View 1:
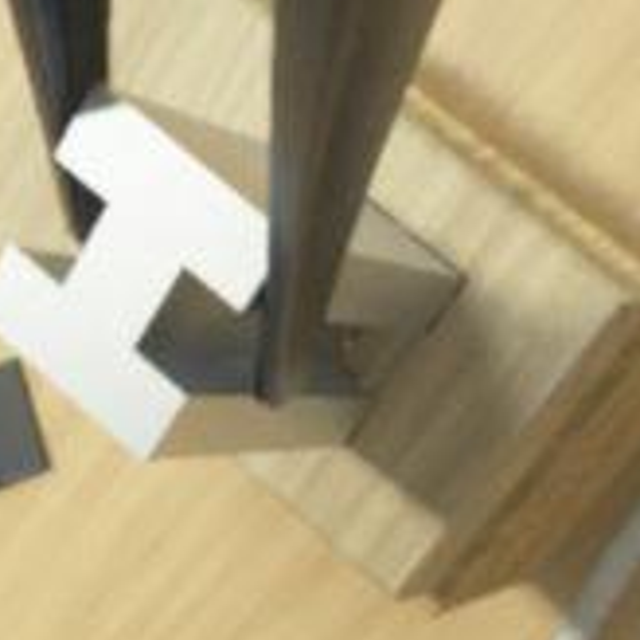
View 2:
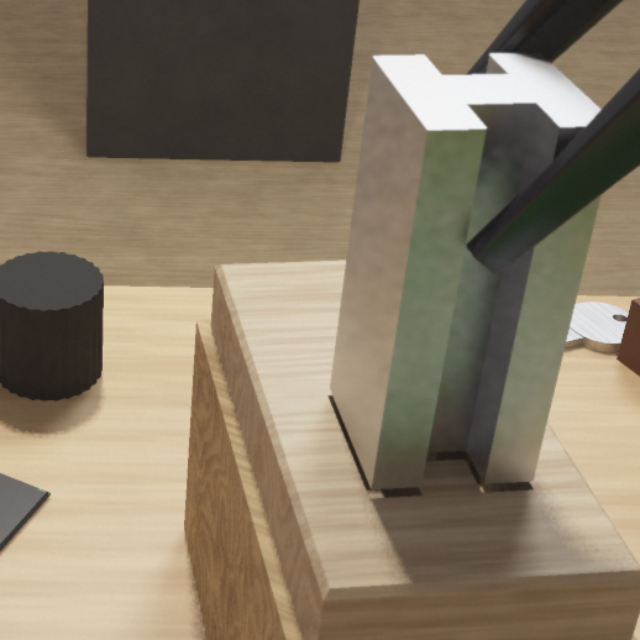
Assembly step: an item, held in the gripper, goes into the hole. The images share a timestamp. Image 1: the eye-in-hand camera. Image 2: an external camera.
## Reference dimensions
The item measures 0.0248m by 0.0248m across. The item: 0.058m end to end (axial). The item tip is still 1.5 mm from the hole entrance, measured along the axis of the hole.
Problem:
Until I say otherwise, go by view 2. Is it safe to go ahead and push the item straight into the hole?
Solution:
Yes. It's lined up and straight, so guide it straight in.

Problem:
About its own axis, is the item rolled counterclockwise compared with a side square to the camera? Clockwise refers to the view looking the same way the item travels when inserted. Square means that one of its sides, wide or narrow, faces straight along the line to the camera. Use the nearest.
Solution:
yes
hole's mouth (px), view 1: (333, 306)
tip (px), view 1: (328, 306)
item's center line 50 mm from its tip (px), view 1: (159, 282)
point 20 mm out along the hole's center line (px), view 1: (274, 298)
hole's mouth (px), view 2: (425, 440)
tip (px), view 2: (426, 432)
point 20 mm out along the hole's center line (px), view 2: (444, 334)
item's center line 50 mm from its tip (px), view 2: (478, 145)
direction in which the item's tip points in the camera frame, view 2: [-0.02, 0.88, 0.48]
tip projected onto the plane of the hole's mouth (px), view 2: (425, 440)
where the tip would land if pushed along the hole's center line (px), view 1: (333, 307)

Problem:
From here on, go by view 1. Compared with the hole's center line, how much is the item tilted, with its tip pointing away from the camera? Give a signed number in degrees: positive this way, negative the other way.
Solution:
+0.2
